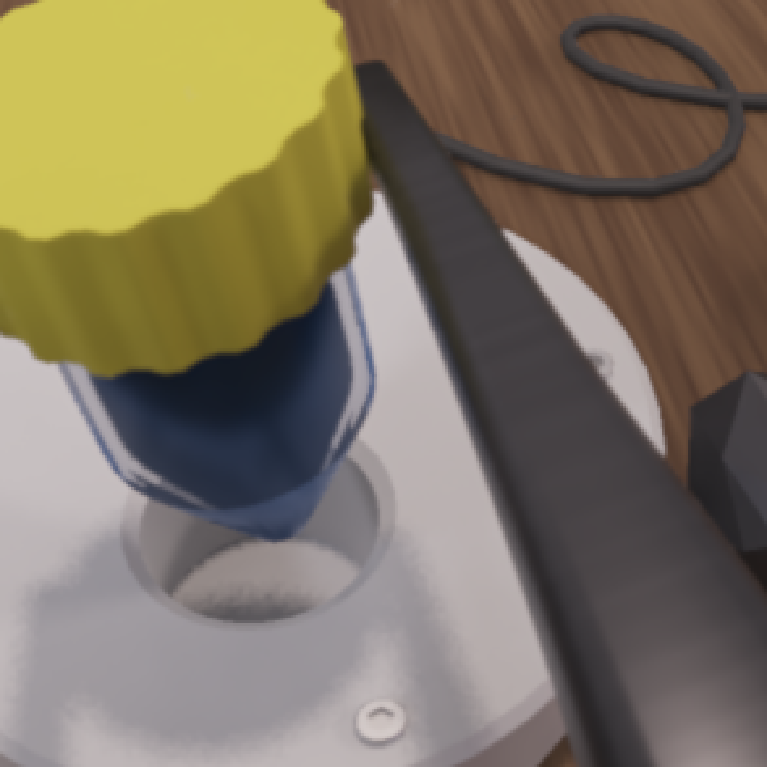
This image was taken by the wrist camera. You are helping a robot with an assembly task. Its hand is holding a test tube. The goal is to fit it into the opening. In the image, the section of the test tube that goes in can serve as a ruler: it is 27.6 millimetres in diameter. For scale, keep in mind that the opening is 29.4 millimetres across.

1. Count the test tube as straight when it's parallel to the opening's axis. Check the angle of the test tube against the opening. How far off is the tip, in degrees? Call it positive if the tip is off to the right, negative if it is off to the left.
+7°

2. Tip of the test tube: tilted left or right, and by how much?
Right by 7°

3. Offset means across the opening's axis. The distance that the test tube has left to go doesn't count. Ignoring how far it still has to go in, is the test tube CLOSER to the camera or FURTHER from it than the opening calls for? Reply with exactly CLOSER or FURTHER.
CLOSER

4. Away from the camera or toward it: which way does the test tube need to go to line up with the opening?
away

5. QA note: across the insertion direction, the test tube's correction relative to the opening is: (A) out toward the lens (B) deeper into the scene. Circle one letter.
B

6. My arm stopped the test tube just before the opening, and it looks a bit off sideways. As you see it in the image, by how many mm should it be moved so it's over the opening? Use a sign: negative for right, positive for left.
+2.4 mm

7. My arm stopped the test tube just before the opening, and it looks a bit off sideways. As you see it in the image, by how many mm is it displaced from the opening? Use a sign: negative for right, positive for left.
-2.4 mm
